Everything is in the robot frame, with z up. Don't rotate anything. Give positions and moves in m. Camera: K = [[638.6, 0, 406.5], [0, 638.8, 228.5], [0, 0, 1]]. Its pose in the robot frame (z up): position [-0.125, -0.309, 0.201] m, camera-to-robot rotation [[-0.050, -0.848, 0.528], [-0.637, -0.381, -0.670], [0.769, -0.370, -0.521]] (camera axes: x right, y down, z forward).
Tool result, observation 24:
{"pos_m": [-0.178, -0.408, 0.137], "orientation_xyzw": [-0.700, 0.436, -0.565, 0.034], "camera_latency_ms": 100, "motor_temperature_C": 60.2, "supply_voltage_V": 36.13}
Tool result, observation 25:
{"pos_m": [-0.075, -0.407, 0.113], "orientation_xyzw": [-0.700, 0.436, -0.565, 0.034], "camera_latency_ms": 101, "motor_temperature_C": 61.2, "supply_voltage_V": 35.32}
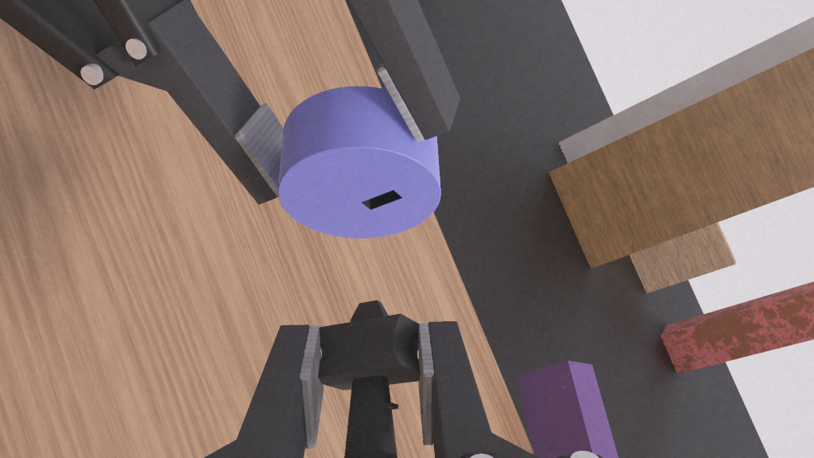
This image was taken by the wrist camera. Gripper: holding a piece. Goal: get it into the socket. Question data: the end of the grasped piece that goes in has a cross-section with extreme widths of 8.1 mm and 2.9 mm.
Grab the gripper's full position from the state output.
[-0.075, -0.407, 0.113]

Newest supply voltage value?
35.32 V

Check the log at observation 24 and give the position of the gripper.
[-0.178, -0.408, 0.137]
